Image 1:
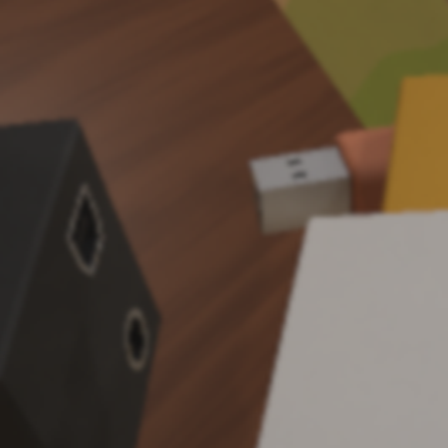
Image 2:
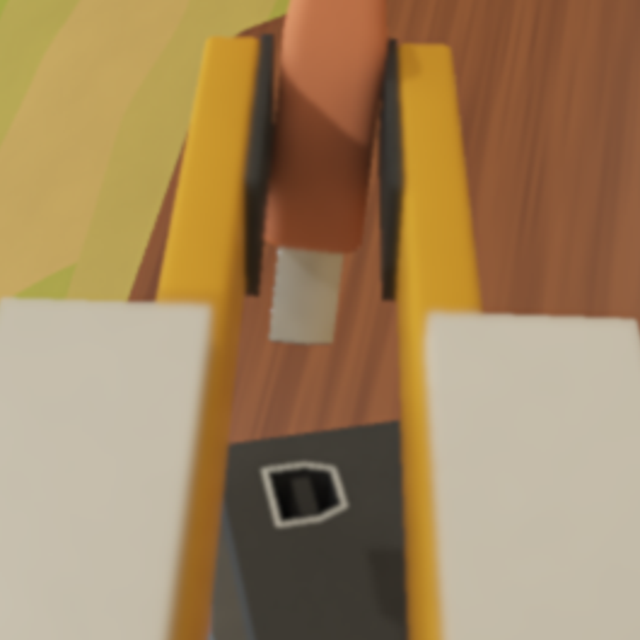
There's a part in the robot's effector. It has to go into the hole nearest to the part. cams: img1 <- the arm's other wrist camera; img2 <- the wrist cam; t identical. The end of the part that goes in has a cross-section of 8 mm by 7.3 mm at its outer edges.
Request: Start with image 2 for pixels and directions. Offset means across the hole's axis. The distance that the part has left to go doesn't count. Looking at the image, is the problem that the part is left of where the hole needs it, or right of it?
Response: It's left of it.
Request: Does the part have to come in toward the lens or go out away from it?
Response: in
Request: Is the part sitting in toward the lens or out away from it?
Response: out
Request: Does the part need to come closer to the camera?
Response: Yes.
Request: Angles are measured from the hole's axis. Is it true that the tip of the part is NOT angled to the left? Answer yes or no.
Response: no
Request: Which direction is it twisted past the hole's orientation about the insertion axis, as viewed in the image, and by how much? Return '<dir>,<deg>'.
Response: clockwise,14
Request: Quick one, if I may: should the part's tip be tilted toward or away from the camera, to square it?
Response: Away
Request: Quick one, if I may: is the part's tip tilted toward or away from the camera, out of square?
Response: Toward
